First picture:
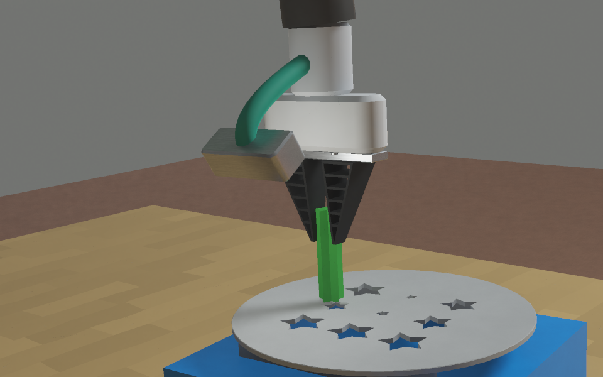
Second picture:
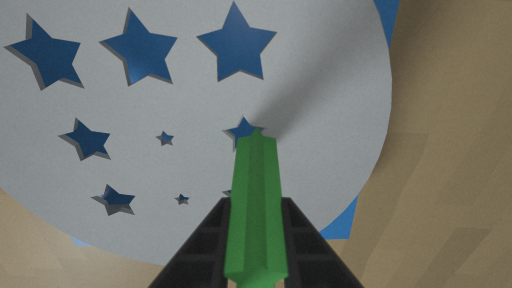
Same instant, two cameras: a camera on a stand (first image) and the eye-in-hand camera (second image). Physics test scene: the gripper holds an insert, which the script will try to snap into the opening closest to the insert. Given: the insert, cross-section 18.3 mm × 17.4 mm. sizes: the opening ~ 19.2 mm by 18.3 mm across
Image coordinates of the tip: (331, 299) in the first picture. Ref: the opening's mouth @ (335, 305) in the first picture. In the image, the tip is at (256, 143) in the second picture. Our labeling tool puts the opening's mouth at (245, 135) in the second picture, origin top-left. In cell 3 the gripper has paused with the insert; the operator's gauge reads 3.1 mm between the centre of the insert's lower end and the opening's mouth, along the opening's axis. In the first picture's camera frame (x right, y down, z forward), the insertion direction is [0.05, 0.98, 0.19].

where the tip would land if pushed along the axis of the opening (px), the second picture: (256, 140)
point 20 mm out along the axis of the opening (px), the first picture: (334, 278)
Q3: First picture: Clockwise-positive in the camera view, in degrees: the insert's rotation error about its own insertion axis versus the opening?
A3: 3.0°
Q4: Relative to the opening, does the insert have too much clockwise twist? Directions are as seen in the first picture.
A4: Yes.
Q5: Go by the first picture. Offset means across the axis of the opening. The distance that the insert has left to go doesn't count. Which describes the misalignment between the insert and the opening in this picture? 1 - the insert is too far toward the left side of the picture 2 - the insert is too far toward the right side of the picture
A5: 1
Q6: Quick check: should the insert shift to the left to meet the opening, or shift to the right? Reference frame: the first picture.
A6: It should shift to the right.
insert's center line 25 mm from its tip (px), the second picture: (256, 176)
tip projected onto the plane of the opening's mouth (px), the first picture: (331, 302)
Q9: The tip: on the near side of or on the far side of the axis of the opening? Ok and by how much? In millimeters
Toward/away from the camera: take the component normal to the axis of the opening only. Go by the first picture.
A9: 5.4 mm to the far side
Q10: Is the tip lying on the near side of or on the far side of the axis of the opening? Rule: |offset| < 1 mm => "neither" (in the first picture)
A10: far side
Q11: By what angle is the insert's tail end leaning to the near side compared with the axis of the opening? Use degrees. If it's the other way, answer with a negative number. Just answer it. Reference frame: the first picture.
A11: 0.0
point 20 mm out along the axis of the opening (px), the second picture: (243, 159)
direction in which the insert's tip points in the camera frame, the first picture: [0.05, 0.98, 0.19]
